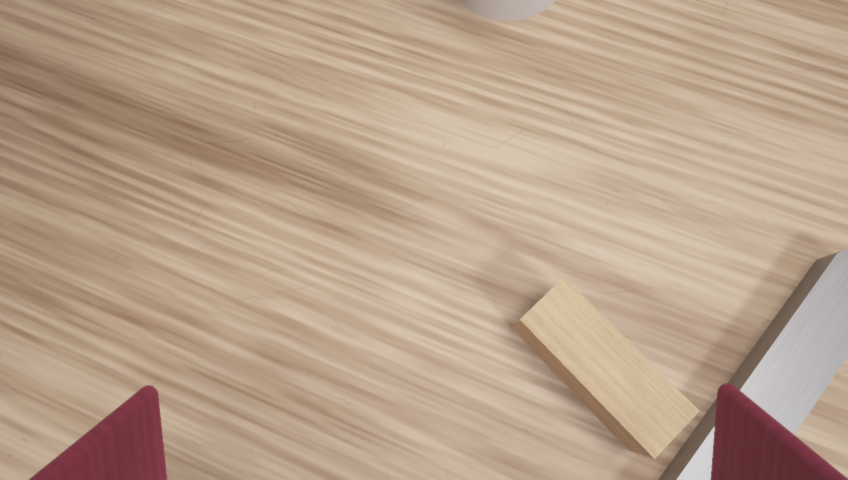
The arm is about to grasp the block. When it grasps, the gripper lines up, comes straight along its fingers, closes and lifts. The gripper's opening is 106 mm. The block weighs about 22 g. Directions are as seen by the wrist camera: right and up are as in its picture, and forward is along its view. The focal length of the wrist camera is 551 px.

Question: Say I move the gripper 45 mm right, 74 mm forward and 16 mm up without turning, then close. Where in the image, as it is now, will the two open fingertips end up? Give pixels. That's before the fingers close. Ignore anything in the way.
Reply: (406, 308) and (732, 305)

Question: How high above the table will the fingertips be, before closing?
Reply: 38 mm

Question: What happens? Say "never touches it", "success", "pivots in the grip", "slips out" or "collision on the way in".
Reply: never touches it
